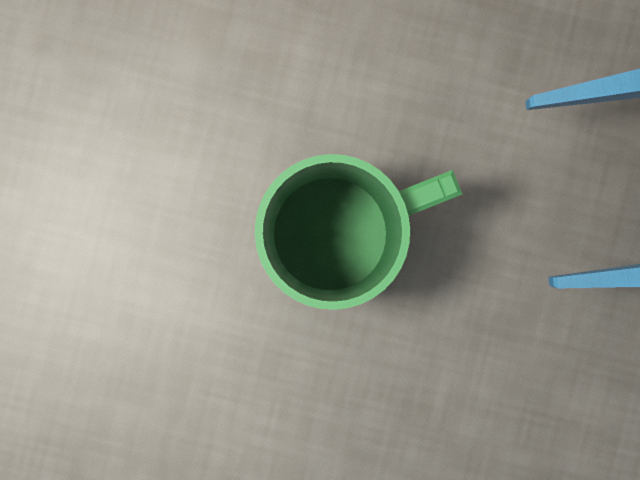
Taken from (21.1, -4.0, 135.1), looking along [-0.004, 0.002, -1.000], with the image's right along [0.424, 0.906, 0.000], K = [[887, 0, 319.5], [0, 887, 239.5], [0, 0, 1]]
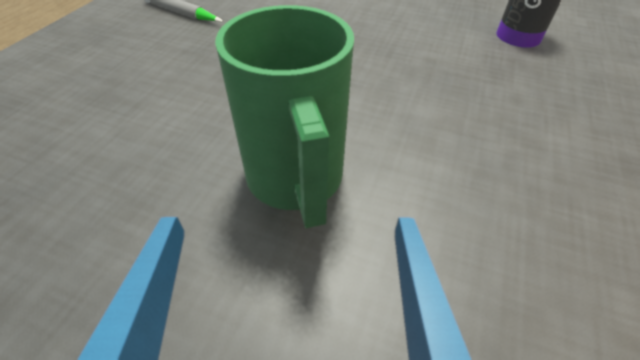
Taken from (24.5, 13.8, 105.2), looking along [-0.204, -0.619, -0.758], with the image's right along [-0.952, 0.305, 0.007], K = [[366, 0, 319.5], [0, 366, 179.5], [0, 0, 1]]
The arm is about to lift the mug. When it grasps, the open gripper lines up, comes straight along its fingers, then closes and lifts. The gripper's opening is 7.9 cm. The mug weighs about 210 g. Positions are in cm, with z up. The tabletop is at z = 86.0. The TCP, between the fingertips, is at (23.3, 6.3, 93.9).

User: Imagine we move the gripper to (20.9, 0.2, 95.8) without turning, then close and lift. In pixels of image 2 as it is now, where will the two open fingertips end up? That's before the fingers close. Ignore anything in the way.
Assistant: (214, 78) and (392, 79)

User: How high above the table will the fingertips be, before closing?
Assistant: 9.8 cm

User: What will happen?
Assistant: A finger catches its edge, and pushes it aside.
